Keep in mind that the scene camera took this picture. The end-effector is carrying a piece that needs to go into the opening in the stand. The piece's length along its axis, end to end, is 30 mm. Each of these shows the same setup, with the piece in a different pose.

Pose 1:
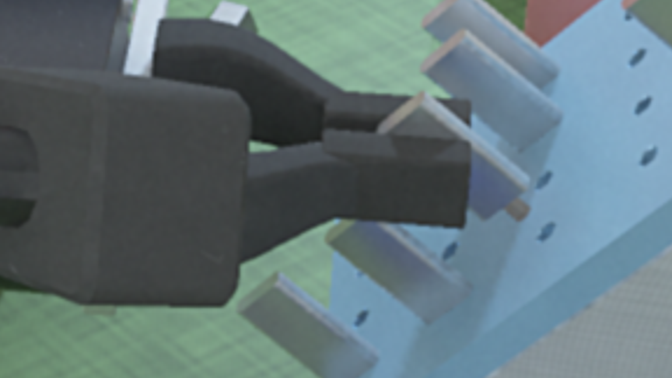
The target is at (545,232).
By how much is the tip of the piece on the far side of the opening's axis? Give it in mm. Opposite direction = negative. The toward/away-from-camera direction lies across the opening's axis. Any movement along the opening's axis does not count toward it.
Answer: 0
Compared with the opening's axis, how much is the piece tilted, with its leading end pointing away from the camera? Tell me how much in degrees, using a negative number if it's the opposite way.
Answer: 0.0

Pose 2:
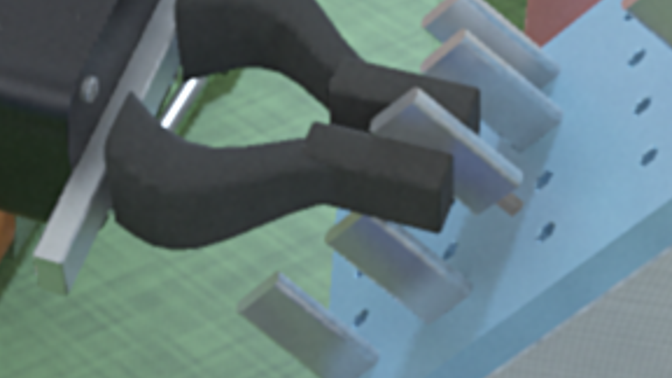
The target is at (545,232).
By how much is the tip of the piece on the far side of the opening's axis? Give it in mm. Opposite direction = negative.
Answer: 1
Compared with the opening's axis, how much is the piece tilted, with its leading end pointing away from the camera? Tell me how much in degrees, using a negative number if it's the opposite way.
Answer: 1.0

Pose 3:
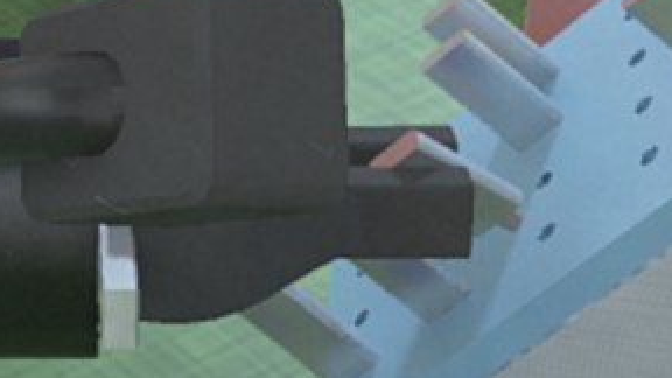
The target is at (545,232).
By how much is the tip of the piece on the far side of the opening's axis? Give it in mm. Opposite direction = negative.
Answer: -7
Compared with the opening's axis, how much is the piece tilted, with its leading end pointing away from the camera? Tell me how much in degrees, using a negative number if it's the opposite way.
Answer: 15.2

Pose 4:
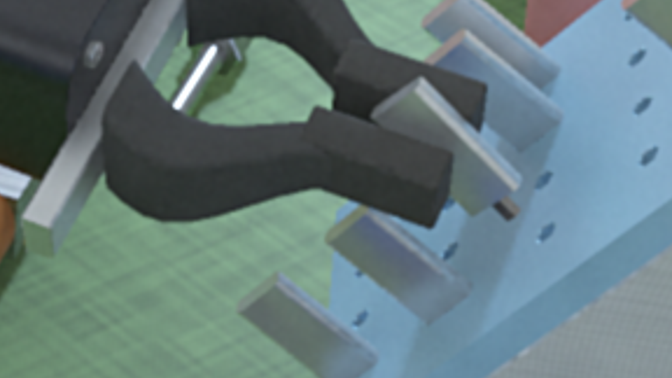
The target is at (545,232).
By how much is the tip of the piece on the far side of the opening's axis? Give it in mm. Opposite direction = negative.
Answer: -4
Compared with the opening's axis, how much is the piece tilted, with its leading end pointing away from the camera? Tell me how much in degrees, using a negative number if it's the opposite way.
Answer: -5.4

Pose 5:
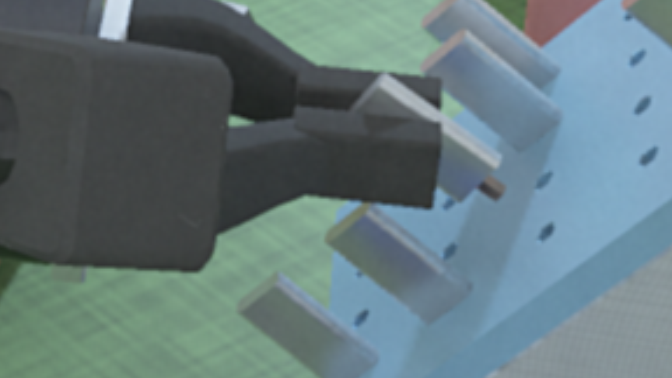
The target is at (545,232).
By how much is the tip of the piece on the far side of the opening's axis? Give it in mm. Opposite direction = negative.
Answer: 0
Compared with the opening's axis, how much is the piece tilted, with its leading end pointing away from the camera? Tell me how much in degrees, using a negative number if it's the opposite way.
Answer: -8.1

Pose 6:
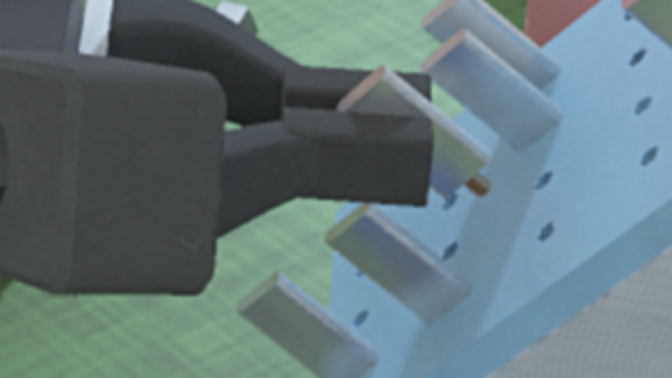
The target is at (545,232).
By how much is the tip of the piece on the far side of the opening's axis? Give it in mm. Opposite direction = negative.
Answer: -4
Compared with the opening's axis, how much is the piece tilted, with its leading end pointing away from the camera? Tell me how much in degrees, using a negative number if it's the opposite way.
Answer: 2.0

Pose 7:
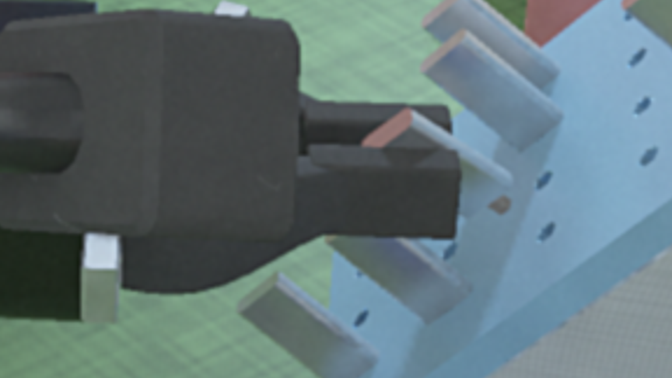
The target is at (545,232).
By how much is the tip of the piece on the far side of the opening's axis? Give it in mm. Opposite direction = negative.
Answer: 0
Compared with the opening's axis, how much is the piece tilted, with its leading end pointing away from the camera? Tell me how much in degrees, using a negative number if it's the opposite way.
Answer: 14.8

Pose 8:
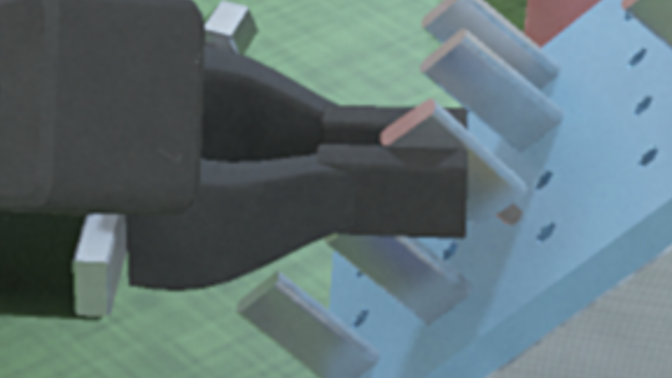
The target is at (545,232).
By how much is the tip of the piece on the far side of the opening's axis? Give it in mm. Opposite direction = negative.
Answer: 1
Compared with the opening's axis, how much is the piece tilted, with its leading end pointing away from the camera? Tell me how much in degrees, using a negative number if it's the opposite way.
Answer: 10.9
